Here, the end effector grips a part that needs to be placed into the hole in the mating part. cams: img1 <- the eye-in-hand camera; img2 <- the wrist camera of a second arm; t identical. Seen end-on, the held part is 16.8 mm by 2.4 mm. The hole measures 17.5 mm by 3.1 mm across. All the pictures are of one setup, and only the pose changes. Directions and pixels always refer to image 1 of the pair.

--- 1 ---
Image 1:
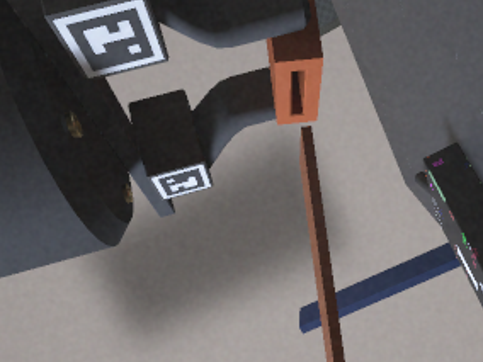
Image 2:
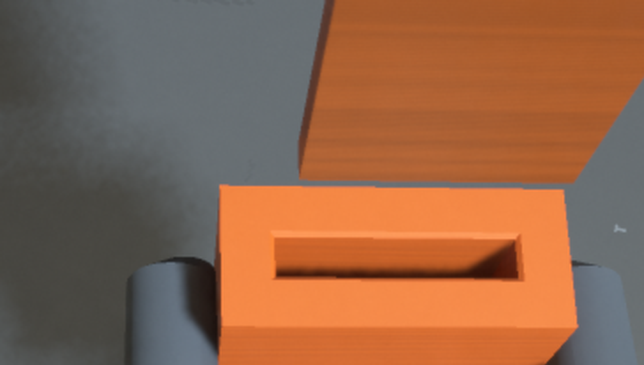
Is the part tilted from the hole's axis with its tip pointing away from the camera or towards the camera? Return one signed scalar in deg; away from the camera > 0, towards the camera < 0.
0

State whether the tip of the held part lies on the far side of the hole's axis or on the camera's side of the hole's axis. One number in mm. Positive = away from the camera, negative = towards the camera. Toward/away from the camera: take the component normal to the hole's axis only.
0.0

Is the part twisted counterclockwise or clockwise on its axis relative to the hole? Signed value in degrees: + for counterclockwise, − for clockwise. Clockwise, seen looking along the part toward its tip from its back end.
0

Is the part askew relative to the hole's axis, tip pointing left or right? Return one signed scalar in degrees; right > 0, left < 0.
0

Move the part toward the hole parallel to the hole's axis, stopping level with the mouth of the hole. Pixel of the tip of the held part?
[298, 94]

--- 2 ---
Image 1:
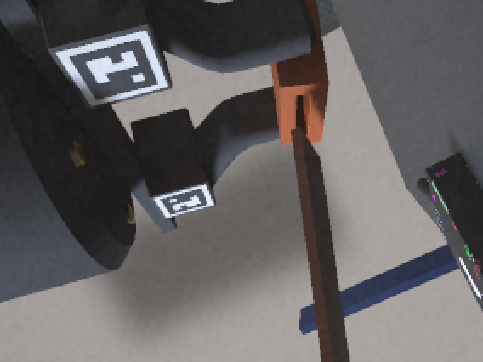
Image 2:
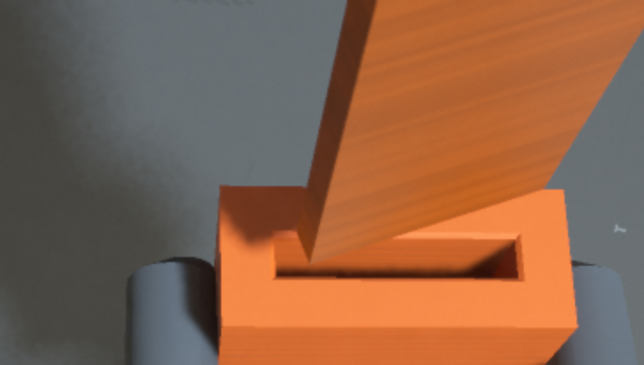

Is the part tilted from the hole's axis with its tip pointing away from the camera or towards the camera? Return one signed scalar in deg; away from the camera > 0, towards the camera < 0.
0

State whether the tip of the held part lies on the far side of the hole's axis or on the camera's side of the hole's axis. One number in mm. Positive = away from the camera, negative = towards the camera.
+0.4

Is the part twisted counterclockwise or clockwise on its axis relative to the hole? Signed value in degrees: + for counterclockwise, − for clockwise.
+19

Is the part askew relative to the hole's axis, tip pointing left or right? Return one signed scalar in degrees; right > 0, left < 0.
0

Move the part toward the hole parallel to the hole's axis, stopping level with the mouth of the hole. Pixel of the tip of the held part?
[302, 118]

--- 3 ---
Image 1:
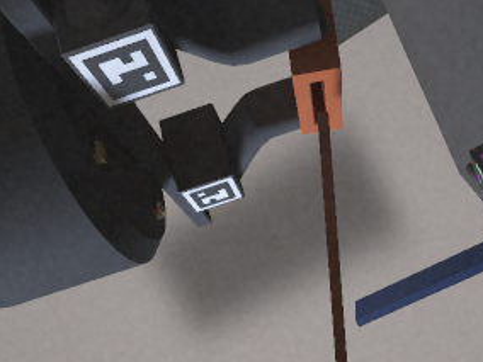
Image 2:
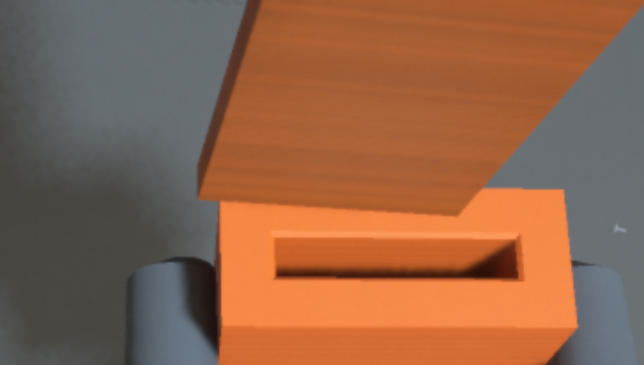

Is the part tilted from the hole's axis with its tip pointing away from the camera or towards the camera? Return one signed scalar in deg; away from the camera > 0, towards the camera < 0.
-6

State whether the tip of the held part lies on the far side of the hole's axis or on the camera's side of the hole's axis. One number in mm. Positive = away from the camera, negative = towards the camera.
-6.1

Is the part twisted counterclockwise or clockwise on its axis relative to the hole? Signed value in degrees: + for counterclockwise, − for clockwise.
0

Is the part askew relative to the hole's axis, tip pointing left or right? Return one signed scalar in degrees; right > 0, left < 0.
+4

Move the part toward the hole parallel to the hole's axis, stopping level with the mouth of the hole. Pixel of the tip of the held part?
[318, 89]

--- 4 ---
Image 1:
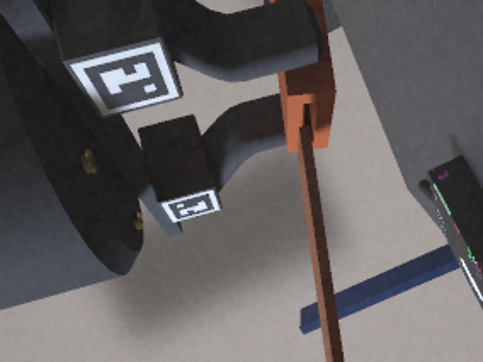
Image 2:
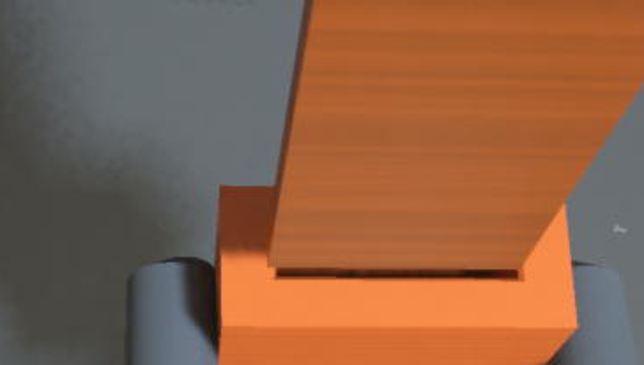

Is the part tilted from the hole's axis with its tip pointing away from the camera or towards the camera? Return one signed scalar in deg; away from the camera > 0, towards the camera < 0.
0

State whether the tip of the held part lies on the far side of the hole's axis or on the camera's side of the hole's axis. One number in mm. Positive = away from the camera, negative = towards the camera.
-1.7

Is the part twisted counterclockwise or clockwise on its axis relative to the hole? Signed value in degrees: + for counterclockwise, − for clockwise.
0

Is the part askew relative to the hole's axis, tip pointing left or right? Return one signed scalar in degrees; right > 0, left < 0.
0

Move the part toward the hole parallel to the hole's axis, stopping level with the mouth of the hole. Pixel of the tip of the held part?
[300, 122]
